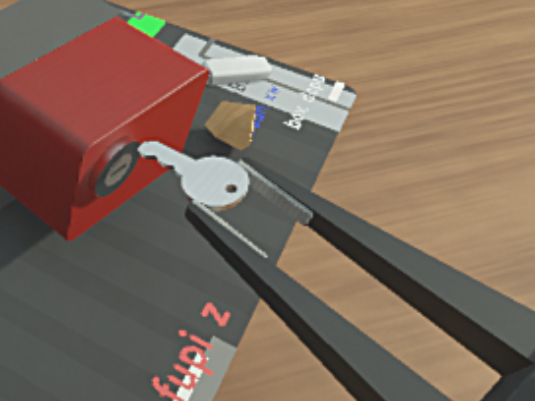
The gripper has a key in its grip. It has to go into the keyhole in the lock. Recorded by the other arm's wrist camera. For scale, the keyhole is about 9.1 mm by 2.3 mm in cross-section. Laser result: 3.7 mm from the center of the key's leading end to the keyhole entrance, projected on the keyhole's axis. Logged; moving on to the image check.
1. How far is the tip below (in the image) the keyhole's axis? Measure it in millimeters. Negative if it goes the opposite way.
-11.9

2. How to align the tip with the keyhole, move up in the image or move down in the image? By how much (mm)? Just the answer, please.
down, 11.9 mm

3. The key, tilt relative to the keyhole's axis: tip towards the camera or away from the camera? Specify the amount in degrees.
away, 3 deg

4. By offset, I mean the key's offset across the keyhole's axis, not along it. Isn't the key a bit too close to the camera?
Yes

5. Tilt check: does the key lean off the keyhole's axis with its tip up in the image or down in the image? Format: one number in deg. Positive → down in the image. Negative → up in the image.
7

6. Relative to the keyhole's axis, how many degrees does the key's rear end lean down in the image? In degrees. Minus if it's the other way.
-7

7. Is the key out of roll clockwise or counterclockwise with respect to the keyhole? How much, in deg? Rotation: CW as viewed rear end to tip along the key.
Unclear from this view: probably between 7 deg counterclockwise and 45 deg counterclockwise. I'd look again from closer, or from another side.

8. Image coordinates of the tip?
(141, 147)

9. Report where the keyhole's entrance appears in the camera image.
(118, 170)

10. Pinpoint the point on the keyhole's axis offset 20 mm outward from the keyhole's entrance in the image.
(158, 199)

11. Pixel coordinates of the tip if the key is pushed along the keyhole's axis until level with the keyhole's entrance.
(133, 141)

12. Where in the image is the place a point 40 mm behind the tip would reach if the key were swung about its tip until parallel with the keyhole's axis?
(230, 208)
